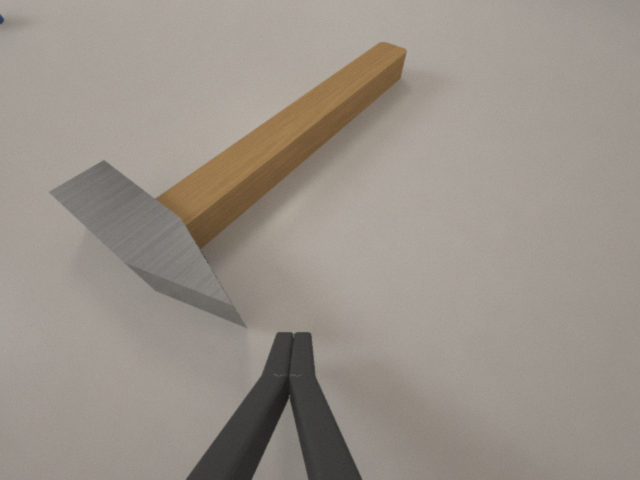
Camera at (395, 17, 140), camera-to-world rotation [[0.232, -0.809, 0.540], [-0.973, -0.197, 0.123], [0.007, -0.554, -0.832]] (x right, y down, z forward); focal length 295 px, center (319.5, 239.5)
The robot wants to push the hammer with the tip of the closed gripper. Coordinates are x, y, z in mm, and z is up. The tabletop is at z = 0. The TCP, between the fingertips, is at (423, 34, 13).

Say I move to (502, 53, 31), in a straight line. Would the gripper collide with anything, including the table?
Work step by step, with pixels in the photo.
Path of the gripper's tip: (294, 345) to (299, 175)
Height above the table: 13 mm to 31 mm
Nothing is in the way.
Answer: No

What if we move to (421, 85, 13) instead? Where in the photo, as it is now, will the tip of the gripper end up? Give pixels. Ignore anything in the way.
(179, 323)

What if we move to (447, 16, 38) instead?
(352, 276)

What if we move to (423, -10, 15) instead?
(399, 370)
